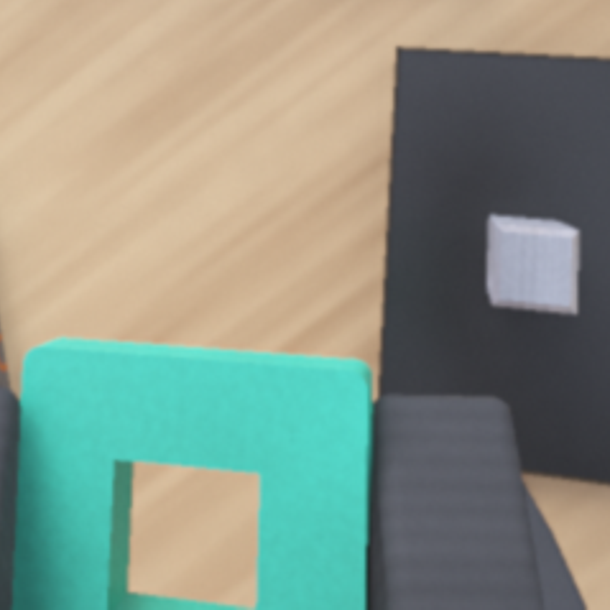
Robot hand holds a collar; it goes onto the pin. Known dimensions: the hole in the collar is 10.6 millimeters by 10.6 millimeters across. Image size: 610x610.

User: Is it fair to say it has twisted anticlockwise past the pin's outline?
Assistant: Yes

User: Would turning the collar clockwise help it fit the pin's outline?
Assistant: Yes.

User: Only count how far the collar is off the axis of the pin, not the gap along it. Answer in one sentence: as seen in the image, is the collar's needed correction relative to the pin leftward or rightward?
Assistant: Its needed correction is rightward.

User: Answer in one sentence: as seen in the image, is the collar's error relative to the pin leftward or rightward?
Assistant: Its error is leftward.

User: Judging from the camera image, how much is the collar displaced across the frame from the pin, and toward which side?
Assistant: 28.1 mm toward the left

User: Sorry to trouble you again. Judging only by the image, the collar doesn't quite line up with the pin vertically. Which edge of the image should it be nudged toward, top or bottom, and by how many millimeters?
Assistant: Top, 14.7 mm

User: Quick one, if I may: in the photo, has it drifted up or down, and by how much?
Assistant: Down, 14.7 mm
